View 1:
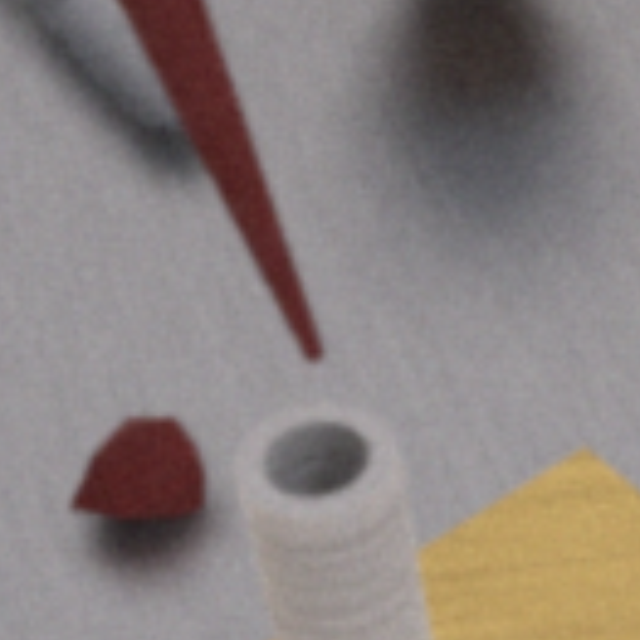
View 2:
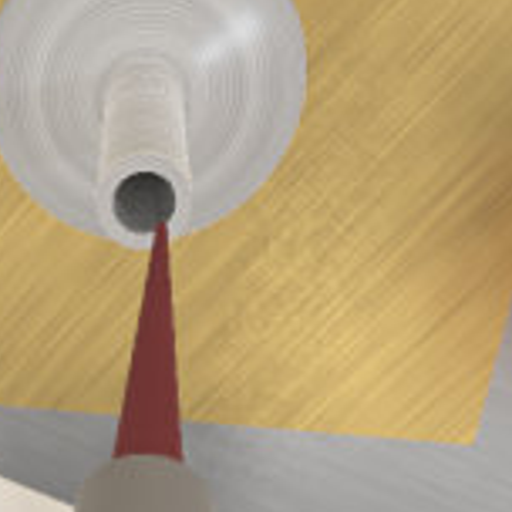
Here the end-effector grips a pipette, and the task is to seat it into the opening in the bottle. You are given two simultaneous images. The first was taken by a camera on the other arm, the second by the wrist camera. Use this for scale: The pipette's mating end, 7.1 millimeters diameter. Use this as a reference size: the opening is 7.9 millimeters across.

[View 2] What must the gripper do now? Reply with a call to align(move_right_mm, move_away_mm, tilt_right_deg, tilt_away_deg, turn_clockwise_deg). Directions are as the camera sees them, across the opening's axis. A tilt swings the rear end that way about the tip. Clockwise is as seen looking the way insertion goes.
align(-2.0, 0.3, 2, -8, 0)
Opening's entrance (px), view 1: (316, 458)
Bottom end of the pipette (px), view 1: (314, 355)
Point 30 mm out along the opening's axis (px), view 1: (246, 134)
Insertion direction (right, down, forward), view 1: [0.01, 0.70, 0.71]
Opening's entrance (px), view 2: (144, 203)
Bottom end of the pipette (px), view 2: (161, 227)
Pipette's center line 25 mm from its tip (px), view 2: (154, 336)
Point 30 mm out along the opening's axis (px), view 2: (144, 286)
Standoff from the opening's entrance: 11 mm
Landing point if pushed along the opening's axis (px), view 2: (160, 199)
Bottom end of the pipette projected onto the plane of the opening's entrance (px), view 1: (338, 468)

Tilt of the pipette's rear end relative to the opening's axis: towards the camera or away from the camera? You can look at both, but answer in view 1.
Towards
